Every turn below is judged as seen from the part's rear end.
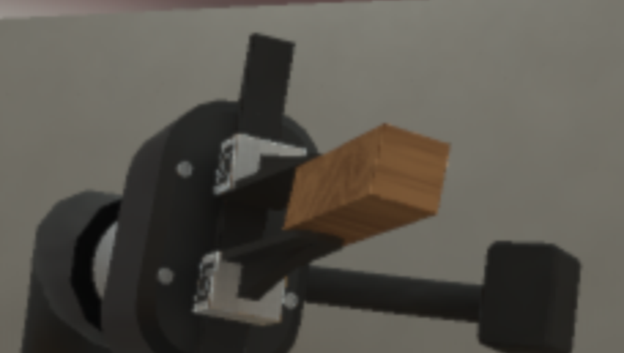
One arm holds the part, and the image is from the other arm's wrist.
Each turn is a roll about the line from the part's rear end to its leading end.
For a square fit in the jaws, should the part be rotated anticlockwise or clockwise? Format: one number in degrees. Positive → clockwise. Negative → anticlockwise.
4
